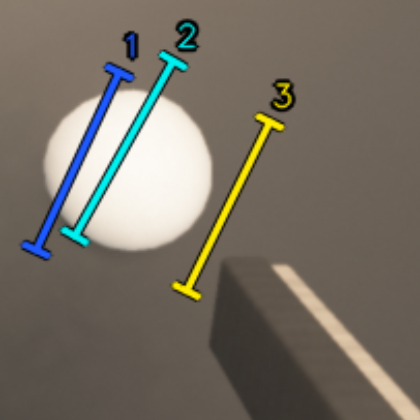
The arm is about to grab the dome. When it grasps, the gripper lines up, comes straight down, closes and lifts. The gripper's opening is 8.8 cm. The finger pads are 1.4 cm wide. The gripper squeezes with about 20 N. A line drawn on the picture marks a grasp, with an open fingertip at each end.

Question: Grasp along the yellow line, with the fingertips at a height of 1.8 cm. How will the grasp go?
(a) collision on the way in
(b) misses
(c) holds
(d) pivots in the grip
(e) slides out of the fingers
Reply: b
